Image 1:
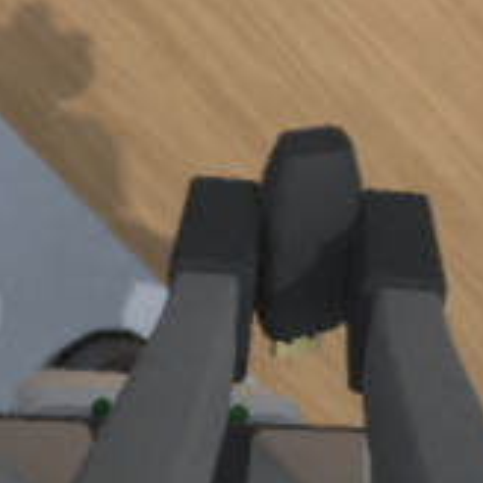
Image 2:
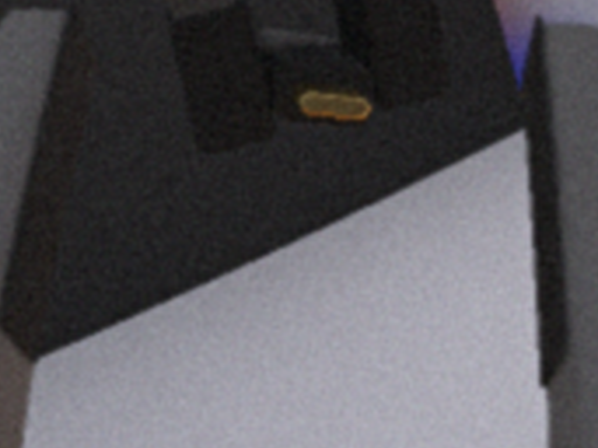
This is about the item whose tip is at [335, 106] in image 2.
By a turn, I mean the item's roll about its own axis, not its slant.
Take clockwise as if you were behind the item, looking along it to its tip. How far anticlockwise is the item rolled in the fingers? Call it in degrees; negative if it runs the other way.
+21
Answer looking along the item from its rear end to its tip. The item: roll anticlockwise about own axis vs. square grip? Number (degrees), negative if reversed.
+21
